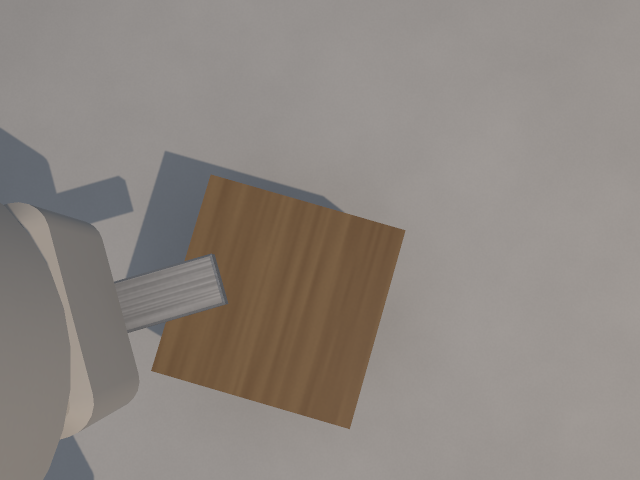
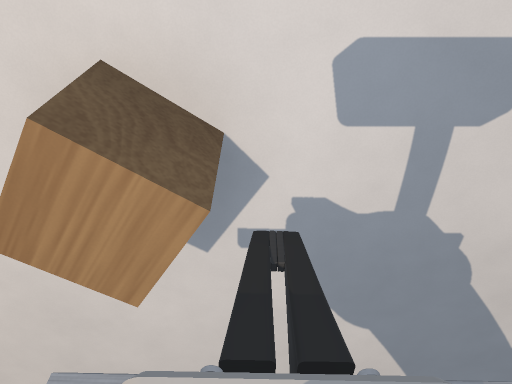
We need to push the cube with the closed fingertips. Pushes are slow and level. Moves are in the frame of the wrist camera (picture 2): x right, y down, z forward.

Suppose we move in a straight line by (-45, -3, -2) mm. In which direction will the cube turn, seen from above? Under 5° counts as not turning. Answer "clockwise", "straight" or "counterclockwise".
straight
